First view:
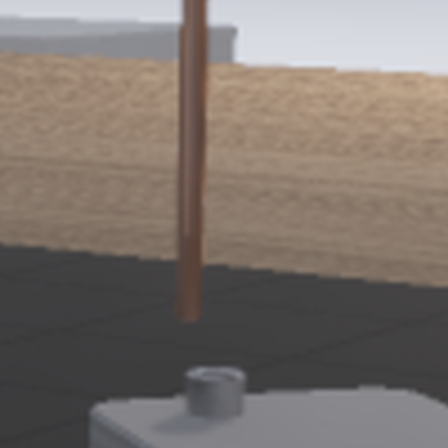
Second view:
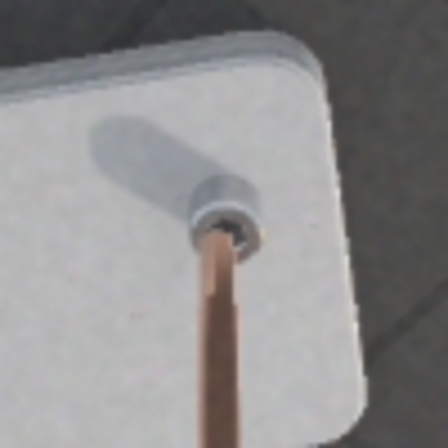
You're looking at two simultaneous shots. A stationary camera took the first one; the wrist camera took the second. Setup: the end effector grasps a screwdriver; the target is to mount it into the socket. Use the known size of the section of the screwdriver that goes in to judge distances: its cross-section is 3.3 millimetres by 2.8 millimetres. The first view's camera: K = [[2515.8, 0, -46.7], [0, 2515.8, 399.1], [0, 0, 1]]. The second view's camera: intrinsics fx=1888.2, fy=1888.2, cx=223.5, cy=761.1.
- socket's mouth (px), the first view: (215, 371)
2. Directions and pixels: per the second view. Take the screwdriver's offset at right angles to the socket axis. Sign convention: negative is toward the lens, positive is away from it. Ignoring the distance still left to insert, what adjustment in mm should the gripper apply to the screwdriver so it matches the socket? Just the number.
4
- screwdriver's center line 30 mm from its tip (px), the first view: (193, 61)
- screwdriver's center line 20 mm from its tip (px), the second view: (218, 383)
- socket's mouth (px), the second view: (225, 237)
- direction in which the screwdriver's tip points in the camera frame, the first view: [0.00, 0.98, 0.19]
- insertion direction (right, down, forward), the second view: [-0.01, -0.74, 0.67]
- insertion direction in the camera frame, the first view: [0.00, 0.98, 0.19]
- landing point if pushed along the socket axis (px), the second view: (216, 202)
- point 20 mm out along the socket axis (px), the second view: (227, 369)
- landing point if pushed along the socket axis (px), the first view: (187, 373)
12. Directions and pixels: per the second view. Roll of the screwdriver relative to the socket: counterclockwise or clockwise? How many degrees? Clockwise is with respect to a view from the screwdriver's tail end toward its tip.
Can't tell exactly from this view: somewhere between 10° clockwise and 24° counterclockwise. I'd look again from closer, or from another side.
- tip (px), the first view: (188, 318)
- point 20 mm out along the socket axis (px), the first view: (219, 204)
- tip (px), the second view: (217, 243)
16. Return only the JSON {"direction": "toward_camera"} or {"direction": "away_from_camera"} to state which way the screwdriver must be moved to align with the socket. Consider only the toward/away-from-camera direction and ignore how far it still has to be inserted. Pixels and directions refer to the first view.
{"direction": "away_from_camera"}
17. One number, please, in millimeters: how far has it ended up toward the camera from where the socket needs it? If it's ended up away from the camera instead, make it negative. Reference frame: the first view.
+1 mm
